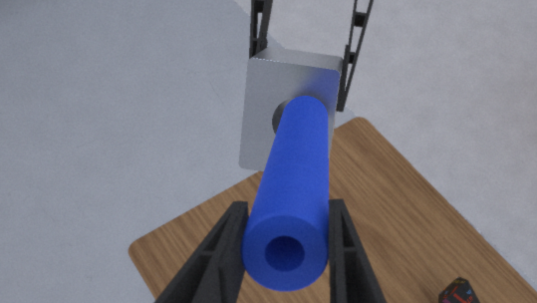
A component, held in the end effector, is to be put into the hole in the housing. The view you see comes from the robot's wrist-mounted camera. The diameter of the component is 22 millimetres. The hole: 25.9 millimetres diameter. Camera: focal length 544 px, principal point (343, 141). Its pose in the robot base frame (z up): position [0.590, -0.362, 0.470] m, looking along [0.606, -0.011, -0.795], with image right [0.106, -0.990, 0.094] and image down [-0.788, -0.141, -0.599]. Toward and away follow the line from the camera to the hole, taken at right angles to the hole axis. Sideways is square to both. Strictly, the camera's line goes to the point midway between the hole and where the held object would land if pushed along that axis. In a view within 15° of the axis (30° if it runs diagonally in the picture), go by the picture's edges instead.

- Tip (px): (305, 118)
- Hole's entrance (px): (298, 123)
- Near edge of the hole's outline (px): (308, 99)
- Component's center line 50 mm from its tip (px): (300, 149)
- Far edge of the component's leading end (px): (296, 138)
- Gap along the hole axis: 6.7 mm
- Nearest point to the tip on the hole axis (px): (296, 126)
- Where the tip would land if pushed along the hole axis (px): (306, 114)
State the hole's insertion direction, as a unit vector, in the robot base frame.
[0.81, 0.00, -0.59]
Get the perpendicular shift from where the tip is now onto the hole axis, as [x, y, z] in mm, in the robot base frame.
[-2.8, 3.7, -3.9]
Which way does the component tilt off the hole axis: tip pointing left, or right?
Left
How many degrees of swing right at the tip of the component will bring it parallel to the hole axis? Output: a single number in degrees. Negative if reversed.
3
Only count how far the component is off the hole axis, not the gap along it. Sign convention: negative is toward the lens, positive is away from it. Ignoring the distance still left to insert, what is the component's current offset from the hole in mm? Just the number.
-5.6
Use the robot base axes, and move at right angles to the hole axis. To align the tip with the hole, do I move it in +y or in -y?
+y
